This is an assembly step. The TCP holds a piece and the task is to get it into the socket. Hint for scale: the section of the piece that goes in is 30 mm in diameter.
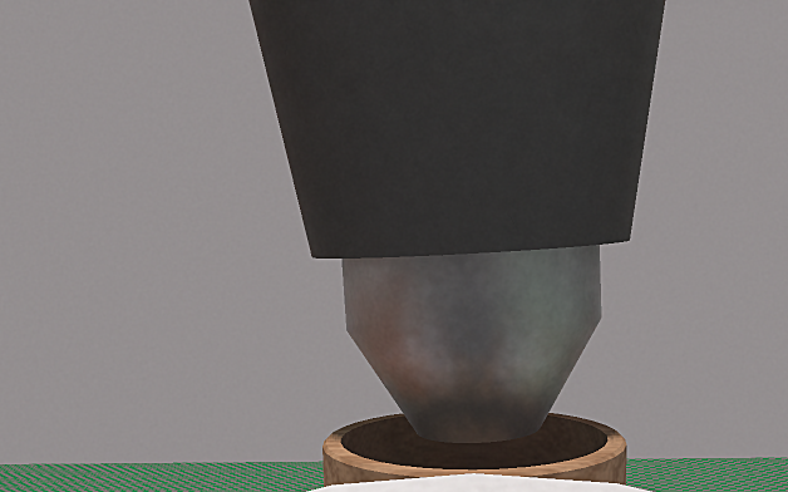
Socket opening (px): (473,436)
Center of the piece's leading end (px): (478,429)
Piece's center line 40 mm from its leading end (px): (461,85)
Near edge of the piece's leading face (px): (478,442)
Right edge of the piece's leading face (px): (540,426)
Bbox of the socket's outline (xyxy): [340, 411, 607, 469]
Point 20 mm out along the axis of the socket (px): (471,266)
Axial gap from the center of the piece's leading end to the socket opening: 0.4 mm
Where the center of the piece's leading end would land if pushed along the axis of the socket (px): (478,432)
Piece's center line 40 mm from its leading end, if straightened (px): (475,85)
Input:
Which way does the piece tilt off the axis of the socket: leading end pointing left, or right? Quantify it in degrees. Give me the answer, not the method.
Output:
Right, 2 degrees
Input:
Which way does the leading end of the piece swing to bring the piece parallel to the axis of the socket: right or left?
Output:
Left
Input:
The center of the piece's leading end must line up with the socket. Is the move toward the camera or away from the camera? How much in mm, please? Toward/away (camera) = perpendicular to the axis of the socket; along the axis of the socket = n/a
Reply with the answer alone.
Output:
Toward, 2.2 mm
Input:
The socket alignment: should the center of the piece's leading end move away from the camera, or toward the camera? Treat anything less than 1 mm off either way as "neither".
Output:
Toward
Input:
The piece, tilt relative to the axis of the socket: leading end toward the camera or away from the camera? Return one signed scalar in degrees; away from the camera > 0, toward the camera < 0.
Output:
0
